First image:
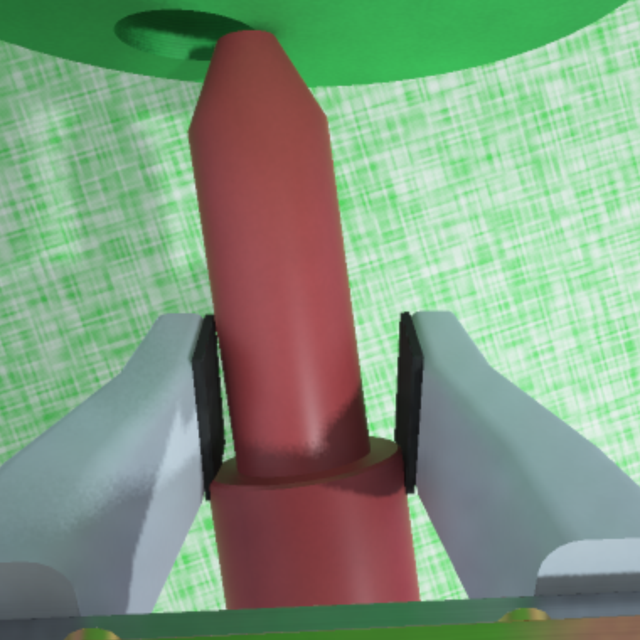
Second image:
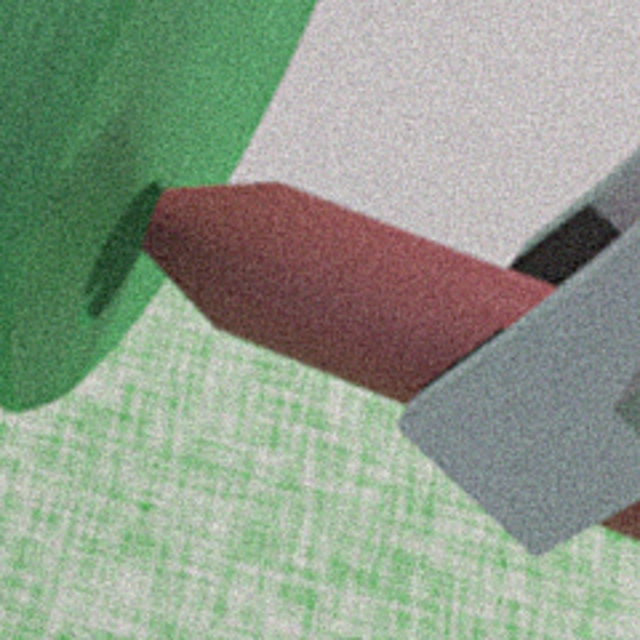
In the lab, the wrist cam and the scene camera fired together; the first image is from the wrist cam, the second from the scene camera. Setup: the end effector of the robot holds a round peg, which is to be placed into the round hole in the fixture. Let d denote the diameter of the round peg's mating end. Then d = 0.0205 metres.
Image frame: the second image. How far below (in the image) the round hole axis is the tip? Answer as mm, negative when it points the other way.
-5.9
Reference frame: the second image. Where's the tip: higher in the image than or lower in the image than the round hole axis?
higher
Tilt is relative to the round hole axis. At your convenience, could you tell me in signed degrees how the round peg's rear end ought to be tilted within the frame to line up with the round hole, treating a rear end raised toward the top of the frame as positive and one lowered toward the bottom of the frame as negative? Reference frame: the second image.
-4°
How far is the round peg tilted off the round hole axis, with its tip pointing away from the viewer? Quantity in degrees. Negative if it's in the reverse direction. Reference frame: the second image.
-5
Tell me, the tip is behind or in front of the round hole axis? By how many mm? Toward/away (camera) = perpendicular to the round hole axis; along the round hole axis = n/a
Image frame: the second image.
behind, 5.8 mm
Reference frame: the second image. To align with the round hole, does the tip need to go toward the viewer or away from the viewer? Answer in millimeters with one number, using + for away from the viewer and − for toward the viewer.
-5.8
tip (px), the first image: (246, 41)
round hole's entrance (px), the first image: (189, 37)
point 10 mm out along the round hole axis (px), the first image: (191, 107)
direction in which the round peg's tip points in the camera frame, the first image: [-0.13, -0.99, -0.09]
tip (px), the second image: (155, 219)
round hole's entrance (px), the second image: (120, 254)
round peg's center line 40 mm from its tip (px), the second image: (458, 338)
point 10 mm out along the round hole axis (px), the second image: (190, 289)
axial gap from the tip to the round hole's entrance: 0.7 mm
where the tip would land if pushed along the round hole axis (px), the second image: (150, 216)
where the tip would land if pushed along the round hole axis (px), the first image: (246, 36)
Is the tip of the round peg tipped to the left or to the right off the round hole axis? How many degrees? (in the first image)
left, 7°
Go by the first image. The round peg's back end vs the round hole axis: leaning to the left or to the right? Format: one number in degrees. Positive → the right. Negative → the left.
7
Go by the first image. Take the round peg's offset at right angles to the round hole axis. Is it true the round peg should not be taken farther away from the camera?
No
